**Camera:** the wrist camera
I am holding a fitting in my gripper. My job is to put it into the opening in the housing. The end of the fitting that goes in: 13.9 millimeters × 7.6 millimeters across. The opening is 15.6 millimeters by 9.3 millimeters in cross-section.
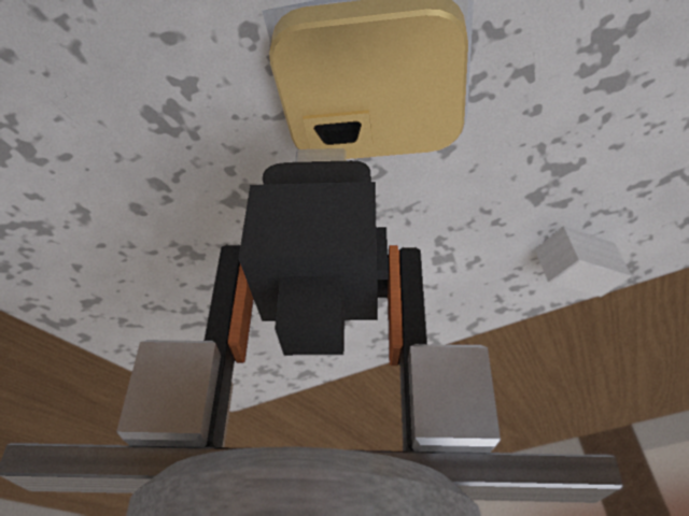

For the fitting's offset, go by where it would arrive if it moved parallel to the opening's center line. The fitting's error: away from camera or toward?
Toward the camera.
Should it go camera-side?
No.
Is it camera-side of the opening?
Yes.
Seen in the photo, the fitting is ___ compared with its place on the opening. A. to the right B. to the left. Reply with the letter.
B
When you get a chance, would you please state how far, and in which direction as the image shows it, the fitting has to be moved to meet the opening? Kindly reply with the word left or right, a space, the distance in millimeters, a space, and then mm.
right 4.6 mm
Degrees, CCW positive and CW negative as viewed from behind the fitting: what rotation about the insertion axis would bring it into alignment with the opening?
4°
